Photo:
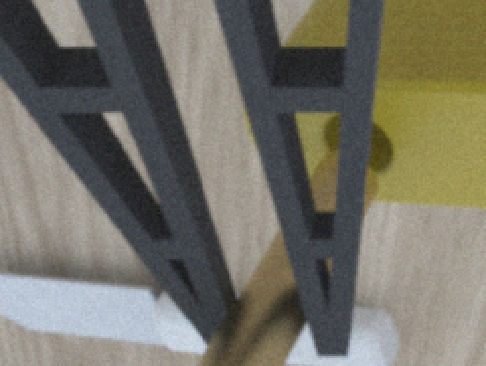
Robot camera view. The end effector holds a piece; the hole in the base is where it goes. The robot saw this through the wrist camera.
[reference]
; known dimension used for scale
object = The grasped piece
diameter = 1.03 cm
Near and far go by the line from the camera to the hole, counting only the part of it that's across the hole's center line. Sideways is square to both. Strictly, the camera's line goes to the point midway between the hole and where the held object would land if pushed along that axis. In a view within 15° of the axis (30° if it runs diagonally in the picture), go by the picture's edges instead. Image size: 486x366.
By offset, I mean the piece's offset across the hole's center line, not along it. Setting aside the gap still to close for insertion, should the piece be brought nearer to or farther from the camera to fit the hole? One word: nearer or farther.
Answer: nearer
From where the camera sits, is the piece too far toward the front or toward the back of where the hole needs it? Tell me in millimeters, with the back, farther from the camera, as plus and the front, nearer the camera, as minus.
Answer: +2 mm
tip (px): [348, 178]
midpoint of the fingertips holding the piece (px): [283, 346]
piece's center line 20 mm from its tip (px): [301, 261]
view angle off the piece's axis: 46°
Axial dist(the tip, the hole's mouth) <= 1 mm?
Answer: no
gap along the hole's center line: 0.005 m
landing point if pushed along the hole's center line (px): [360, 157]
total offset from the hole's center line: 0.002 m
